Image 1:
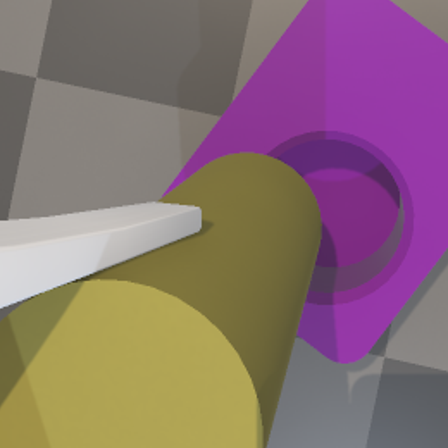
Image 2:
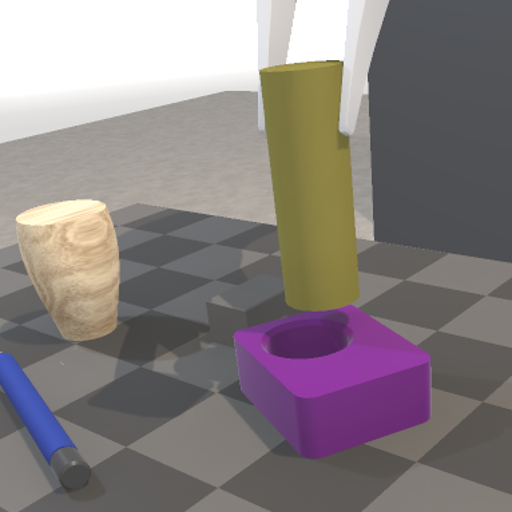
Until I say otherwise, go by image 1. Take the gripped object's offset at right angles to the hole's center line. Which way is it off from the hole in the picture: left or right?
Left
